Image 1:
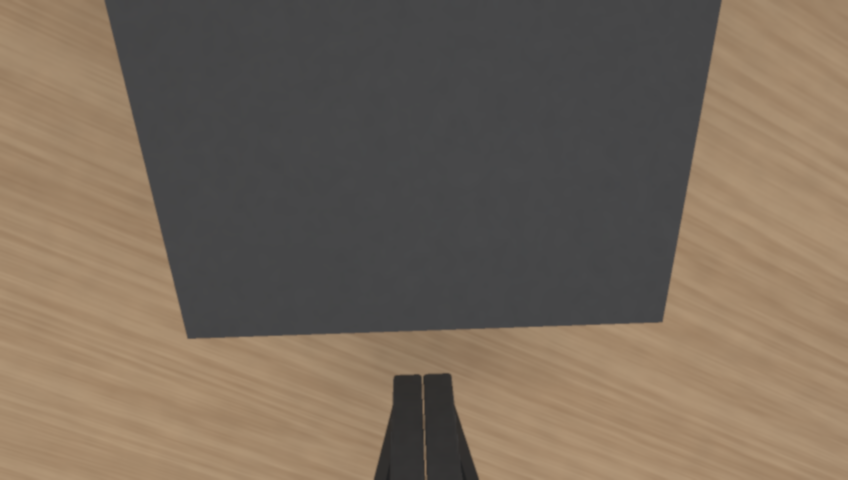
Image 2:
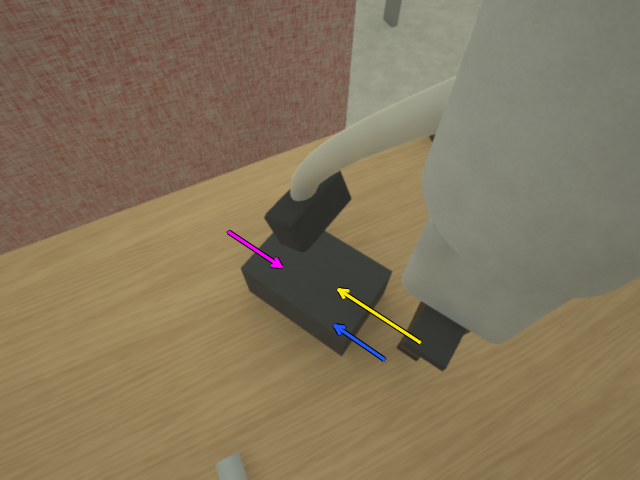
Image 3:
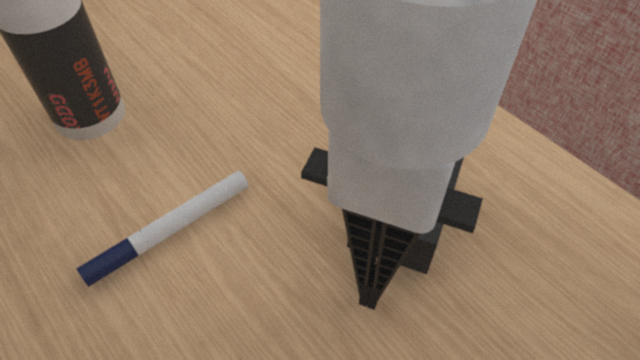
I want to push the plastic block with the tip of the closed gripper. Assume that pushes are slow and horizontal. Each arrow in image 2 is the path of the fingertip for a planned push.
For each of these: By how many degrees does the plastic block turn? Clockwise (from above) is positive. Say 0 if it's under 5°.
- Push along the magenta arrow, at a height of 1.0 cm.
0
